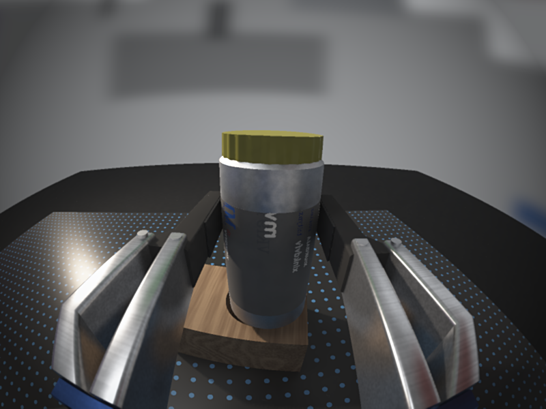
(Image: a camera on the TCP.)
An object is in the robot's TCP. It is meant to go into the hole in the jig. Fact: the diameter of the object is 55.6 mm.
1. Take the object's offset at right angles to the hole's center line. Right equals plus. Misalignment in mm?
5 mm
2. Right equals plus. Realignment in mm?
-5 mm
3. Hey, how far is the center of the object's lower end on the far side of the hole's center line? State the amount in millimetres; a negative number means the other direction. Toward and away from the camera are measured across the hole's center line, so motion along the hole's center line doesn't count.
-10
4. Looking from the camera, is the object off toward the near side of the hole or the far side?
Near side
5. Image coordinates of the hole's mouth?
[261, 299]
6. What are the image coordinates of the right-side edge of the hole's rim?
[297, 299]
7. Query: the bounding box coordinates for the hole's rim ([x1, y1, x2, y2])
[226, 276, 296, 327]
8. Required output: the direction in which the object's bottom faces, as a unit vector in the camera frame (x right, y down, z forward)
[-0.03, 0.93, 0.37]
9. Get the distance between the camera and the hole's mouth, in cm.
18.4 cm
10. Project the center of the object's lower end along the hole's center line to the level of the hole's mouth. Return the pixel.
[267, 308]
